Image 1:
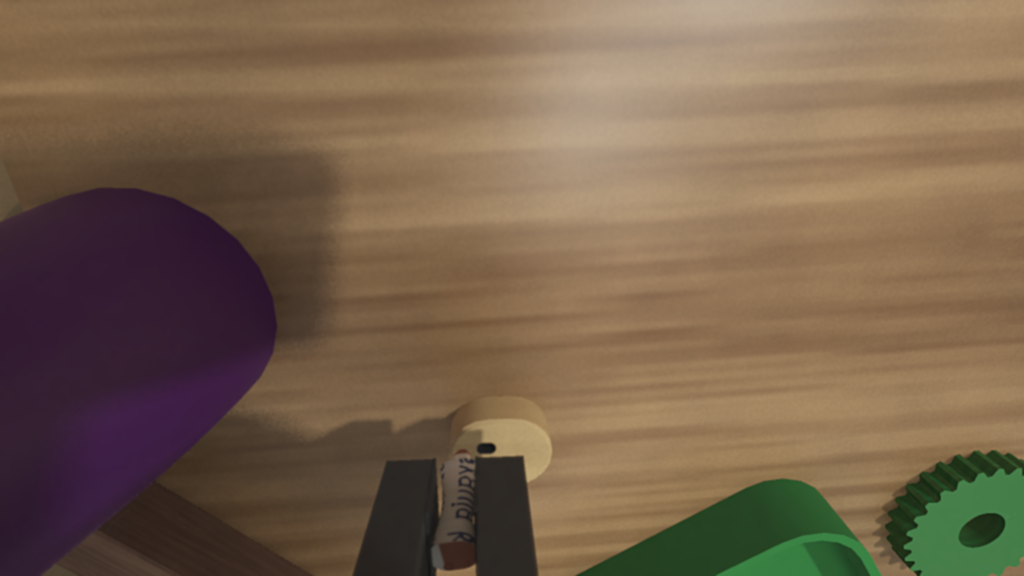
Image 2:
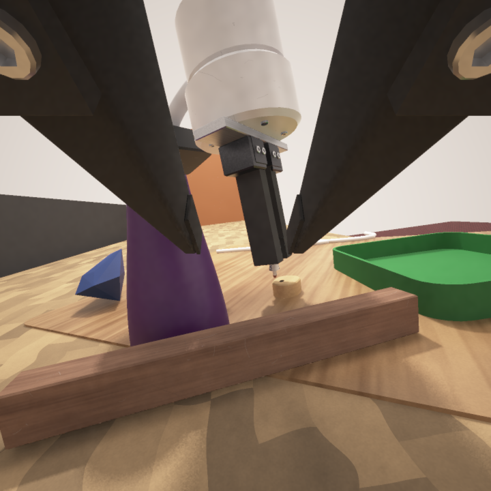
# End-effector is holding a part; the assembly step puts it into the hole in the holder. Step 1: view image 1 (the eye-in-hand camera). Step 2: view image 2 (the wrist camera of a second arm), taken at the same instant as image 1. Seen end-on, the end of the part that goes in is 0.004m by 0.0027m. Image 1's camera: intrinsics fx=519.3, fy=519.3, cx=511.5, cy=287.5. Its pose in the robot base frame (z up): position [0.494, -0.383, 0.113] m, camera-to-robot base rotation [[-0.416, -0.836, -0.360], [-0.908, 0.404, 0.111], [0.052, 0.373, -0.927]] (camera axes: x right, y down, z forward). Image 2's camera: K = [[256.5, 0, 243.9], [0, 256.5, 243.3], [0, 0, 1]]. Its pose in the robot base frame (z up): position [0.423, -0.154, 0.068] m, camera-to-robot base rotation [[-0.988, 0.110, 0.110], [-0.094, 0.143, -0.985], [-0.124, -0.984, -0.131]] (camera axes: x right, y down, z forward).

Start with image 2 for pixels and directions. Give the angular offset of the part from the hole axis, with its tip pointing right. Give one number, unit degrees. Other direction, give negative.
-0.8

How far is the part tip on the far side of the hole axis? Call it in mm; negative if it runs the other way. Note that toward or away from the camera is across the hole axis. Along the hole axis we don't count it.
-3.9

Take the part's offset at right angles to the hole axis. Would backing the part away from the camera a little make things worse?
No

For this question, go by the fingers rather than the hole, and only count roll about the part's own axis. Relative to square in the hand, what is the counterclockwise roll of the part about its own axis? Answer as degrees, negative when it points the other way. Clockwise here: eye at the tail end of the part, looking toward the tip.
+8.4

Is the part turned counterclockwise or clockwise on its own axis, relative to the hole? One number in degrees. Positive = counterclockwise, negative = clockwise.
+8.4

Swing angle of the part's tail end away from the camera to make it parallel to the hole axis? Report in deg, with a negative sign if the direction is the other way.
+1.8

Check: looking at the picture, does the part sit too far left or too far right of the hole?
Too far left
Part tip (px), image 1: [462, 451]
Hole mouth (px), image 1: [486, 448]
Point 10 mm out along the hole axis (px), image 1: [486, 477]
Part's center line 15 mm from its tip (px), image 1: [458, 501]
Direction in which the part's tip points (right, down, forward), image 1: [-0.03, -0.40, 0.92]
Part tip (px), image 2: [275, 277]
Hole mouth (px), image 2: [281, 280]
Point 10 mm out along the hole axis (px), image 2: [280, 268]
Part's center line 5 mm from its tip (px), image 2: [274, 271]
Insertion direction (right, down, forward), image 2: [0.12, 0.98, 0.13]
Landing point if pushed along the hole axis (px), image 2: [275, 282]
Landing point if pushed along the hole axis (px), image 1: [463, 439]

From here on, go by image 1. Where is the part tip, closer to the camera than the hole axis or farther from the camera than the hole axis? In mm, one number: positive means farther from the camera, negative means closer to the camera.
-2.5

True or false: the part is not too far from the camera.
True

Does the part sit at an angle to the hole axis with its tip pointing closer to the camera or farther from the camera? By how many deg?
1.5° closer

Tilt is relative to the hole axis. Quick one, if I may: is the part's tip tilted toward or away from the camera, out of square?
Toward
